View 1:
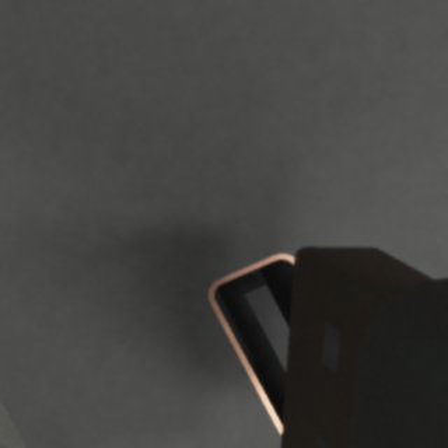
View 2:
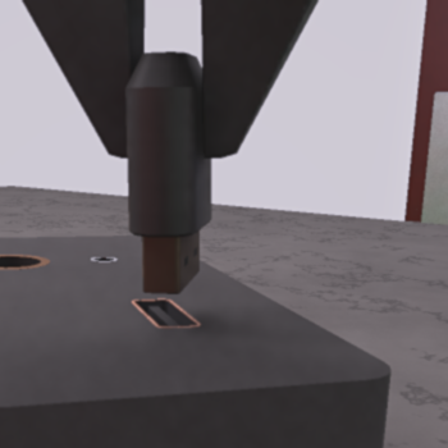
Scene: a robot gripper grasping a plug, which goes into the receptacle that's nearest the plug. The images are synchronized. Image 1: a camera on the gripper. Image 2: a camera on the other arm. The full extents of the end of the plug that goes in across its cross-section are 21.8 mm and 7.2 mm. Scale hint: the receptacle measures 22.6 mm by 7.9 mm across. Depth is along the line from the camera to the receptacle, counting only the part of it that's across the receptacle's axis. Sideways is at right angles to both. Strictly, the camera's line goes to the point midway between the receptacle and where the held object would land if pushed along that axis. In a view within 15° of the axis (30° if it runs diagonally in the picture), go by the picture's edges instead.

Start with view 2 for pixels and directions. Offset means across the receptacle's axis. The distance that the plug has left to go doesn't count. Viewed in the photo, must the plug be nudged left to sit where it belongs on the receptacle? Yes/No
Yes
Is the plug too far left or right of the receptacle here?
right
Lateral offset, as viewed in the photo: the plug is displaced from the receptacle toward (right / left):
Right
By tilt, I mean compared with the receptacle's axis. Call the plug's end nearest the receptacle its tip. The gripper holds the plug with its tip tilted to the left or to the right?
The tip is tilted to the right.
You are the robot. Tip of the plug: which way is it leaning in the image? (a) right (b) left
a
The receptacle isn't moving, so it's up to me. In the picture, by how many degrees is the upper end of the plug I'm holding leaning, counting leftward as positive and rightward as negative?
2°
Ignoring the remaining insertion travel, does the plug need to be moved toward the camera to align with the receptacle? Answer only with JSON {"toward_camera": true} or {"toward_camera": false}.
{"toward_camera": false}
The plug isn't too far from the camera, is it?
No, it isn't.
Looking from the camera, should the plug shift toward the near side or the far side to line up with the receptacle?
Far side
